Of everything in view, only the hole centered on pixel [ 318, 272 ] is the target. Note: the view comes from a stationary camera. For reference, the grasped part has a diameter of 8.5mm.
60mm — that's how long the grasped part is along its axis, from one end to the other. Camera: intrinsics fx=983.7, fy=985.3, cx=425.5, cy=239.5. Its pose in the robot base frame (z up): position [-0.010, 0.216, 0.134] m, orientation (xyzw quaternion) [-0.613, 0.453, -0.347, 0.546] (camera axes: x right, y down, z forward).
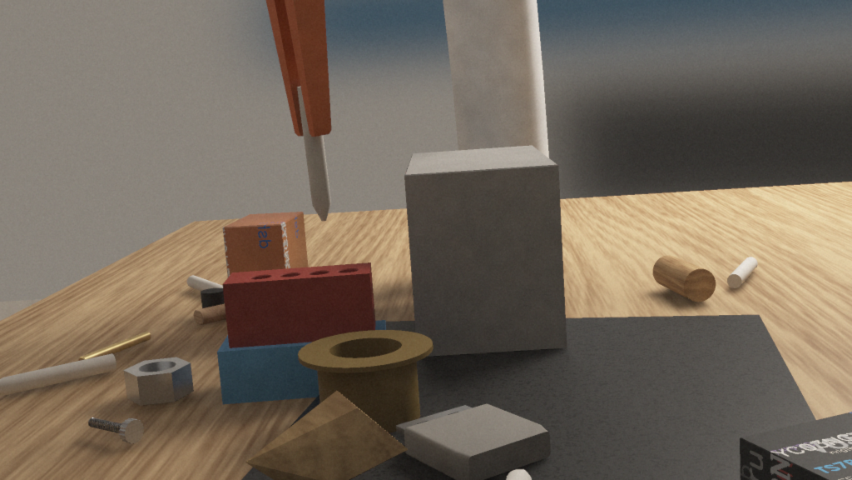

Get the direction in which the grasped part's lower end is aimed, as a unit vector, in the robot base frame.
[0.08, 0.00, -1.00]
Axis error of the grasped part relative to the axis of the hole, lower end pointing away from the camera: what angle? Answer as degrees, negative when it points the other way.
+4
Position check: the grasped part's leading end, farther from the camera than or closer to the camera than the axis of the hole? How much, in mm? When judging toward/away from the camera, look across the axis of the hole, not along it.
Can't tell exactly from this view: somewhere between 4 mm closer and 7 mm farther. I'd look again from closer, or from another side.
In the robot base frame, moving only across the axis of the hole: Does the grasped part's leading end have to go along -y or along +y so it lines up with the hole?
+y
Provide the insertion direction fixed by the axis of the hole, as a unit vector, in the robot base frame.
[0.00, 0.00, -1.00]
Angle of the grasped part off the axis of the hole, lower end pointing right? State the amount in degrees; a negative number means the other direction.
+2
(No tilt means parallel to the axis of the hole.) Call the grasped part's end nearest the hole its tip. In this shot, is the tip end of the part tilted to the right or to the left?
It's tilted to the right.
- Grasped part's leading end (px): [323, 220]
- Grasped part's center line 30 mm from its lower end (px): [315, 153]
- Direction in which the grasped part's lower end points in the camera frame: [0.10, 0.97, 0.23]
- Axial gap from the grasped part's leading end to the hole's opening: 23 mm
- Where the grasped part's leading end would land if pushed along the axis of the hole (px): [328, 271]
